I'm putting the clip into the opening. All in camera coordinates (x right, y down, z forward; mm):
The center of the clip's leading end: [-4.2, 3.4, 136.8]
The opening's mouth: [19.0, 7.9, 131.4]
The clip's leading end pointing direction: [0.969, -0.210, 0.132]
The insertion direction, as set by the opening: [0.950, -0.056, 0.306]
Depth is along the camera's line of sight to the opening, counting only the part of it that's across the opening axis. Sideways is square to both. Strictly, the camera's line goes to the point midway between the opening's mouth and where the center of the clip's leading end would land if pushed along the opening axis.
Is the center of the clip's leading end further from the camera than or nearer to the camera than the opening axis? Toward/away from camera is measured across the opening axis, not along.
Further
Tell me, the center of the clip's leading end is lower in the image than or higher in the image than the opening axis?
Higher
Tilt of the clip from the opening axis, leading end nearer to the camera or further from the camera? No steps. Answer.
Nearer
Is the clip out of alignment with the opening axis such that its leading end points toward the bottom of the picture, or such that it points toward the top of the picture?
Up
